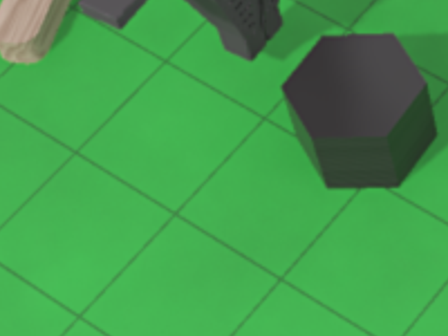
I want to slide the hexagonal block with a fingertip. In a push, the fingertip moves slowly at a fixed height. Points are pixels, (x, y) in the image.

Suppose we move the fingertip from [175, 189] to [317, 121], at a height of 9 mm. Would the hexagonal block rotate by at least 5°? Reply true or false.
true
